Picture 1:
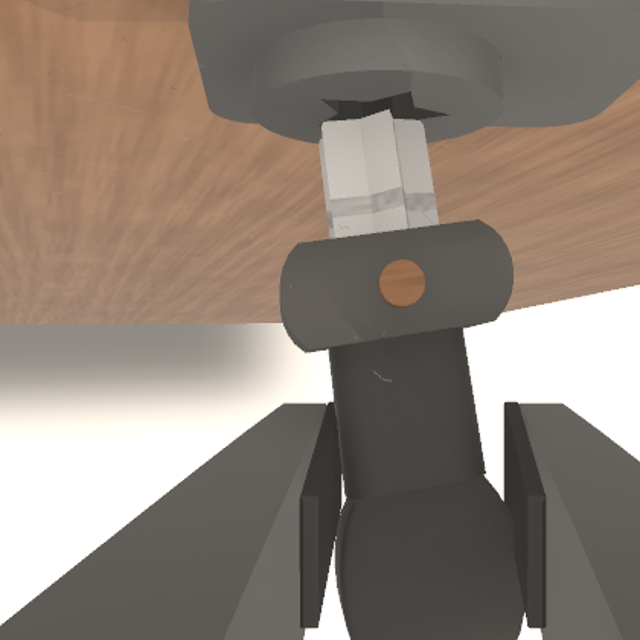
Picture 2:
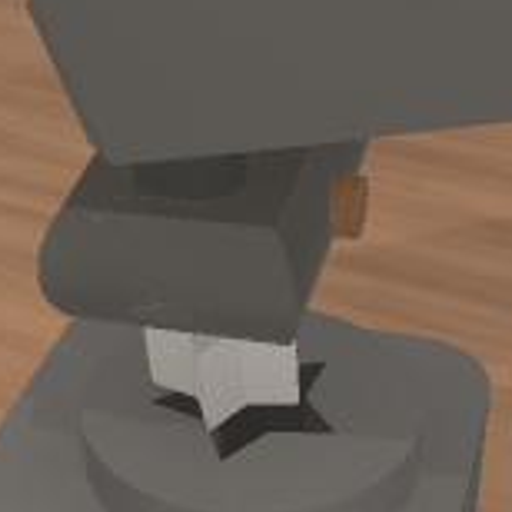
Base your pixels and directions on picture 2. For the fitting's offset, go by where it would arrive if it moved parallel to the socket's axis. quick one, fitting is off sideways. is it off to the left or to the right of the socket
to the left
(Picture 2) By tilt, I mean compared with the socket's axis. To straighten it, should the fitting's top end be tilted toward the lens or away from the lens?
Away from the lens, 6 degrees.
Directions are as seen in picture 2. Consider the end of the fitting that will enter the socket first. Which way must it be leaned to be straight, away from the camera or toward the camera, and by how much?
Toward the camera, 6°
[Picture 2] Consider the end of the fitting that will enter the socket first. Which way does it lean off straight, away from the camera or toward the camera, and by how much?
Away from the camera, 6°
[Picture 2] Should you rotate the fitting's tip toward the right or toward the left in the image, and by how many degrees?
Toward the left, 3°
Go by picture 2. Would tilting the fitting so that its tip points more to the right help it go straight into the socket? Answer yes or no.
no
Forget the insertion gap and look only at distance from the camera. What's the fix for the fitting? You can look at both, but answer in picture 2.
Move it toward the camera.
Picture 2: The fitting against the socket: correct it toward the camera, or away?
toward the camera
